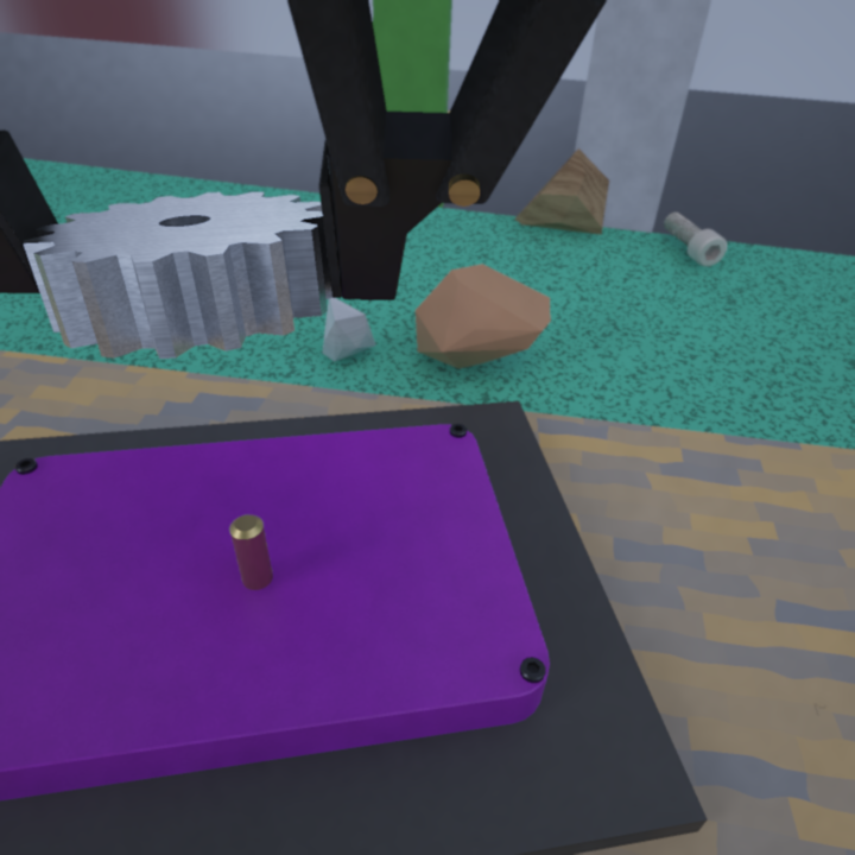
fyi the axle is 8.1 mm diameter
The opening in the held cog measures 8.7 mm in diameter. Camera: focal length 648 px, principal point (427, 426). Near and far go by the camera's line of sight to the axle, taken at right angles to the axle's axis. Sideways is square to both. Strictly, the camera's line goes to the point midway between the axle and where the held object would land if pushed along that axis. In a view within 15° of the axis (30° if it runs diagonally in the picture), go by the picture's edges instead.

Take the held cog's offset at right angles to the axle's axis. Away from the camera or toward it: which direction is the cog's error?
Toward the camera.
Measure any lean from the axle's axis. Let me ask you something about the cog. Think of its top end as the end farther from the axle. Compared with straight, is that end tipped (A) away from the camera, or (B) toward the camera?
A
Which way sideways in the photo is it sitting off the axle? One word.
right
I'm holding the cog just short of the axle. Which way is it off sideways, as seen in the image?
Right.
